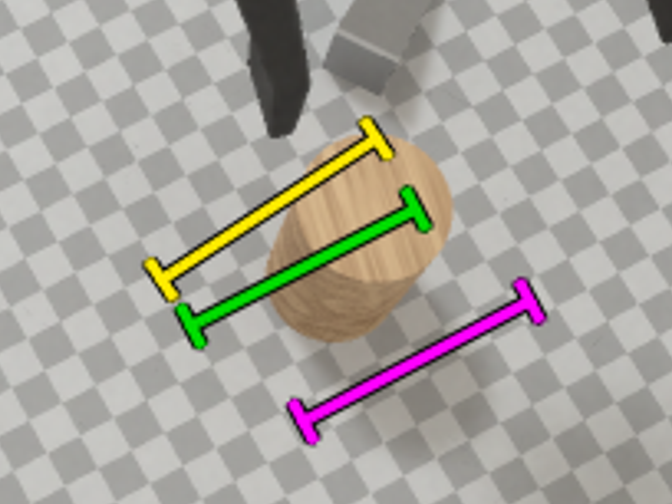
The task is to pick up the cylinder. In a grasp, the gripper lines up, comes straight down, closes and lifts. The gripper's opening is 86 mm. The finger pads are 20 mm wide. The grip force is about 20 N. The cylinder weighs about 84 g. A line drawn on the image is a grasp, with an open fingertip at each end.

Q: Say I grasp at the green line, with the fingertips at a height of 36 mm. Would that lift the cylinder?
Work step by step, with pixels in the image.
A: Open fingertips: [191, 326] and [415, 209]
Way in: clear.
The fingers overlap it by 42 mm from their tips.
Width at the pads: 47 mm
Once gripped, the pads press on it head-on.
Weight: about 84 g
Center of mass: [351, 245], 1 mm horizontally from the middle of where it's gripped
The pads can hold that.
Answer: Yes
